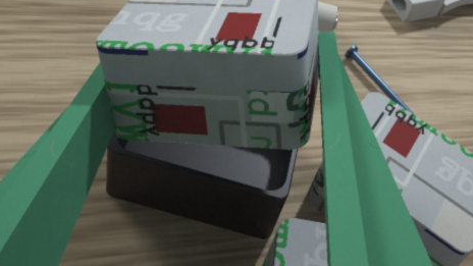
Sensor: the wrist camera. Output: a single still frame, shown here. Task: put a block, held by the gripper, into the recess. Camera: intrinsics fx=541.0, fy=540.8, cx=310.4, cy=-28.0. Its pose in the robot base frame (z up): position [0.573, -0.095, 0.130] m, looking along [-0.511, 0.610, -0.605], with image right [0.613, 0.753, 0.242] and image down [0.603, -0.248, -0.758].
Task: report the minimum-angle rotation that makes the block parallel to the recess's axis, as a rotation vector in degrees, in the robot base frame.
[-3, 20, 0]
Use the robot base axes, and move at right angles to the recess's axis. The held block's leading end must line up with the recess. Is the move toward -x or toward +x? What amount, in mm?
-x, 7 mm
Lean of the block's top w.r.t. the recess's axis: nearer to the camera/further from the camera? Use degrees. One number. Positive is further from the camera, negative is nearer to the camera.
13
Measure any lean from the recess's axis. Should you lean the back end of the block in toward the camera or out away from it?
toward
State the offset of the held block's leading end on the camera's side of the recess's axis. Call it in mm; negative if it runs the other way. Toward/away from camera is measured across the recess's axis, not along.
8
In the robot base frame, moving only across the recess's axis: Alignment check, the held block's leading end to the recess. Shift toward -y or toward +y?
+y
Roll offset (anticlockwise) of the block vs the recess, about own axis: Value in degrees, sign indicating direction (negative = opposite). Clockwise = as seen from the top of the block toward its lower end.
1
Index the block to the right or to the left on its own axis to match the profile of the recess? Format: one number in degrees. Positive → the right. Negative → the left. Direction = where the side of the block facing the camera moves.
-1
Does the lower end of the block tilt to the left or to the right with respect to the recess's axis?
Right
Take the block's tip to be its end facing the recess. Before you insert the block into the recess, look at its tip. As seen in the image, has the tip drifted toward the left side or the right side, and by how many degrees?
The right side, 15 degrees
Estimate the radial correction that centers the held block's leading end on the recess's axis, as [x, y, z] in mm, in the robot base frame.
[-6.6, 4.7, 0.0]
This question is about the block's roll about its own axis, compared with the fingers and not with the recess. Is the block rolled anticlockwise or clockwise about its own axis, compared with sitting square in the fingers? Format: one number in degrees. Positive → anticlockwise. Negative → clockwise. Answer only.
-7
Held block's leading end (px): x=224, y=100
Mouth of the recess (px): x=215, y=120
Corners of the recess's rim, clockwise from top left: x=158, y=56, x=303, y=98, x=283, y=194, x=111, y=145
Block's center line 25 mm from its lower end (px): x=215, y=18
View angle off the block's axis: 53 degrees
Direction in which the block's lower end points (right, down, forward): [0.02, 0.91, 0.42]
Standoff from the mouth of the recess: 20 mm
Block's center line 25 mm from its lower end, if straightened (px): x=239, y=35
